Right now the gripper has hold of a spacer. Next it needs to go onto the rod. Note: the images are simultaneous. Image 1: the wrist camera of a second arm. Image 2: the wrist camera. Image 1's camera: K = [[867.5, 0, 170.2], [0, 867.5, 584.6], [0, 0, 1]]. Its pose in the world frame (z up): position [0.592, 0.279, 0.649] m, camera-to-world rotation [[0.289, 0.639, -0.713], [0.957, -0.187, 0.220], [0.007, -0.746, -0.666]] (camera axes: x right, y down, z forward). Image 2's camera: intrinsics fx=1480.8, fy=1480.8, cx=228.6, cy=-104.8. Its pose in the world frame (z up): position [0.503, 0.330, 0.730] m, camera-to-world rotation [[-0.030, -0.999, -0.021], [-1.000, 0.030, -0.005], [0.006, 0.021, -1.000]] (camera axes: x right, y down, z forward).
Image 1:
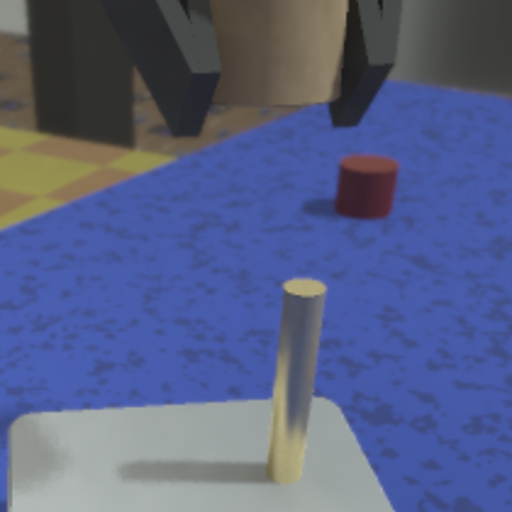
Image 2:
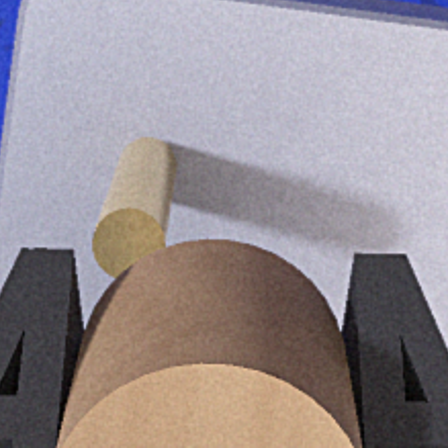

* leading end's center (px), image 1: [267, 98]
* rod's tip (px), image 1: [304, 287]
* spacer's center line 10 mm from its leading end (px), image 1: [270, 13]
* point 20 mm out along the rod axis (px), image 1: [319, 154]
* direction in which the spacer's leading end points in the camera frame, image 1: [0.01, 0.81, 0.58]
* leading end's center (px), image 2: [212, 365]
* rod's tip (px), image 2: [128, 244]
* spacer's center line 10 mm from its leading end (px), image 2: [210, 429]
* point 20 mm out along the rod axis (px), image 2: [113, 308]
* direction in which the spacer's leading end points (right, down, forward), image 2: [0.00, -0.13, 0.99]
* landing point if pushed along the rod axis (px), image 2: [214, 267]
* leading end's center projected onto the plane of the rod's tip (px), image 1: [253, 286]
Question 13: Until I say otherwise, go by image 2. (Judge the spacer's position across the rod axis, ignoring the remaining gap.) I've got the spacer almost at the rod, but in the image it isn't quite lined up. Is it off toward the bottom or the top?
bottom
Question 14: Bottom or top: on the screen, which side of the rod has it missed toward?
bottom
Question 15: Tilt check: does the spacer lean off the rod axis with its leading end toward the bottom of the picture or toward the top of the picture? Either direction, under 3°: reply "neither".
up
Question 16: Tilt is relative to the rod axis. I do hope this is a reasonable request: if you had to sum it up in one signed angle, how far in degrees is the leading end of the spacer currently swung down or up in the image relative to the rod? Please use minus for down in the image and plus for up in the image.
+6°
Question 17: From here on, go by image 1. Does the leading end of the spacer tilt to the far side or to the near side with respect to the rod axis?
near side
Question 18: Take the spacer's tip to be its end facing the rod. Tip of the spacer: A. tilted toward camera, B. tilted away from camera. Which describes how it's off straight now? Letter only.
A
